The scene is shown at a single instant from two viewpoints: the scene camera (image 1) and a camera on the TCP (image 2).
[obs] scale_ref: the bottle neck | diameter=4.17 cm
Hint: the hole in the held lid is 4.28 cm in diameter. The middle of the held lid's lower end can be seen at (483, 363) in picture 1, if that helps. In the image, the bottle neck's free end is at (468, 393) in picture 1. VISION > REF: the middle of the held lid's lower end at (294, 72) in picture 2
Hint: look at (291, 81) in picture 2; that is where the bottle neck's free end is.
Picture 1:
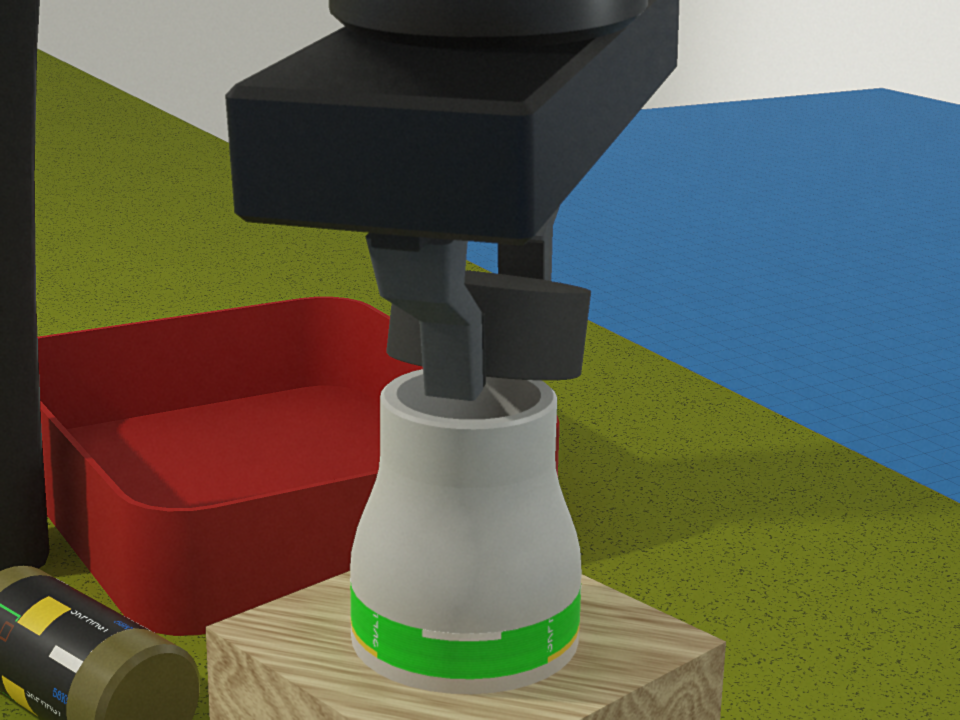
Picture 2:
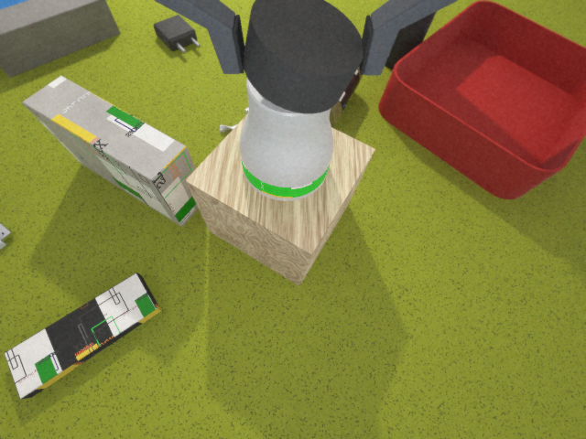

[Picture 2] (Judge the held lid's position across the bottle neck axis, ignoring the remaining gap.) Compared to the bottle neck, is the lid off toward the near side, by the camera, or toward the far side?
Toward the near side, 3.1 mm.

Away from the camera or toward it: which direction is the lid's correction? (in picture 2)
Away from the camera.

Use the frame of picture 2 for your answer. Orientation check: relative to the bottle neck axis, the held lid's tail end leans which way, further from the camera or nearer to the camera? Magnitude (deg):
1° nearer

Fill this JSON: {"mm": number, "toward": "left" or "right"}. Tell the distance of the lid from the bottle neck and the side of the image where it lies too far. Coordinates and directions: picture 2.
{"mm": 1.3, "toward": "right"}

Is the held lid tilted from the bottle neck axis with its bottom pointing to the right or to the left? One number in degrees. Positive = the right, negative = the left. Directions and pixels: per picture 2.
-13
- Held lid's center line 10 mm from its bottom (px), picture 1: (488, 321)
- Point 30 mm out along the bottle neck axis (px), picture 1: (470, 270)
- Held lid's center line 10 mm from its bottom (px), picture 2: (302, 52)
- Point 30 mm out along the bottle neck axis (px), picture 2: (296, 13)
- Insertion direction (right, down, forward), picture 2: [-0.07, 0.43, 0.90]
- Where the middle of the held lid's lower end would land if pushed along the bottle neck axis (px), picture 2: (293, 86)
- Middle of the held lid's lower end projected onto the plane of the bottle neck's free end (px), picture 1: (483, 393)

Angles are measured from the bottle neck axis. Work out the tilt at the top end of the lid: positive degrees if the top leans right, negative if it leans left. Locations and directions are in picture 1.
+5°

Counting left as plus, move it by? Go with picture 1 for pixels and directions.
3.4 mm

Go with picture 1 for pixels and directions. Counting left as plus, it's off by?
-3.4 mm
